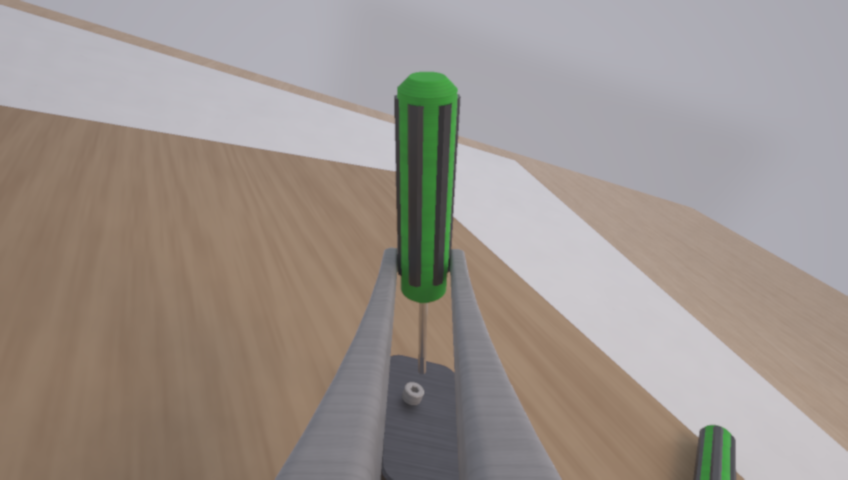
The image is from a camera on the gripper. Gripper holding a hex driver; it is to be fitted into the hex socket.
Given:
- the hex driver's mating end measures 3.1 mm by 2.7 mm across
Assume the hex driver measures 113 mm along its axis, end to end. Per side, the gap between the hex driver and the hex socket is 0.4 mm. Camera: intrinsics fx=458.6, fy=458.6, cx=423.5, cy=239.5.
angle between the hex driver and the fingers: 90°
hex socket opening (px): (414, 389)
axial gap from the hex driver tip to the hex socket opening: 11 mm
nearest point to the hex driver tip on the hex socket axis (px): (423, 368)
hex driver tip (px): (421, 372)

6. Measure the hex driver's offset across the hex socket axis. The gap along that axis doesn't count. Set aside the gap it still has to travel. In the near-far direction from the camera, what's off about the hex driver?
It's too near the camera.

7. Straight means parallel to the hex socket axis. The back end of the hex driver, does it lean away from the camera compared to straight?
No

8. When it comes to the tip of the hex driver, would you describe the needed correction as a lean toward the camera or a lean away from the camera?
Toward

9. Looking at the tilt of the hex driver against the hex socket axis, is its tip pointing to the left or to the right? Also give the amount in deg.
14° right

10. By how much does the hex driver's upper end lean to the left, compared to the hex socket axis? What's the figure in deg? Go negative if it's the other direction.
+14
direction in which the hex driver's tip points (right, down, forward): [-0.02, 0.82, 0.57]
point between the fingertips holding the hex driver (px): (424, 253)
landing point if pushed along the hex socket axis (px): (413, 393)

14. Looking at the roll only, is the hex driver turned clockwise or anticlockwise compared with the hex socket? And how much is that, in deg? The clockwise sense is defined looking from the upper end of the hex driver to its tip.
Unclear from this view: probably between 21° clockwise and 25° anticlockwise. A closer look or another angle would help.
